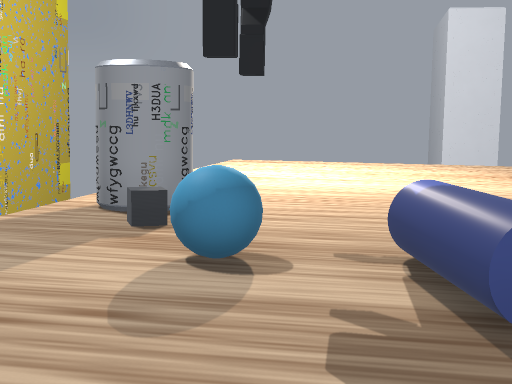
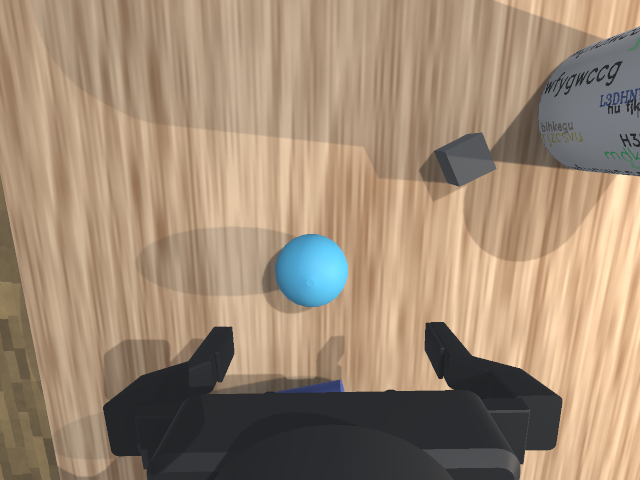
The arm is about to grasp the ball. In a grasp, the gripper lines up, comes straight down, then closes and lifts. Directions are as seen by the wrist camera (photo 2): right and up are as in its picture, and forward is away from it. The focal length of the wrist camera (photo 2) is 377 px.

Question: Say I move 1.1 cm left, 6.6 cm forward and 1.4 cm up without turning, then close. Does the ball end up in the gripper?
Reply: Yes

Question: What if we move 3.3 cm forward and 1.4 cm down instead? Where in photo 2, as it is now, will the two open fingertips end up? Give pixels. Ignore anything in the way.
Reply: (247, 349) and (407, 346)
